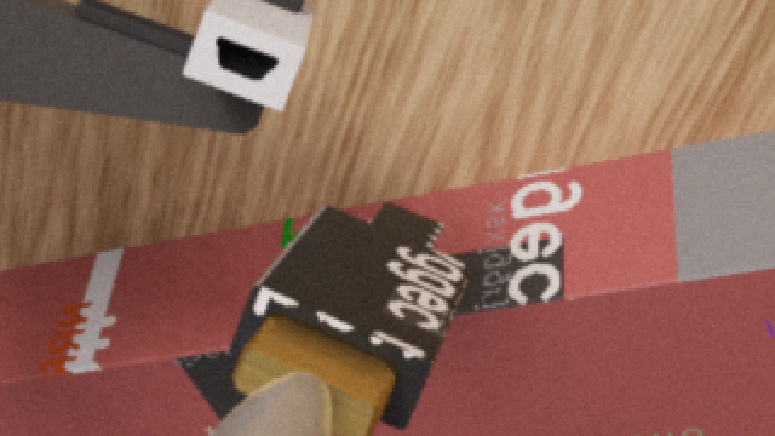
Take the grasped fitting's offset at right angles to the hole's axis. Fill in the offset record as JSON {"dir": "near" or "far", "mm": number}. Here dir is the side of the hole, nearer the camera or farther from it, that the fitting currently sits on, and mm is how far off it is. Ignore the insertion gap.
{"dir": "far", "mm": 16}

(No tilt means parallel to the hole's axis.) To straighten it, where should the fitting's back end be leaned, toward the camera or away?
It should be leaned away from the camera.

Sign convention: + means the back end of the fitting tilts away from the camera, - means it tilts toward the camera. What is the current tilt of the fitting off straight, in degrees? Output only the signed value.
-2

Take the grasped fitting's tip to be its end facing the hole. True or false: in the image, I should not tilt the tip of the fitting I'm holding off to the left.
False

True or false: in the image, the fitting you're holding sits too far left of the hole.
False
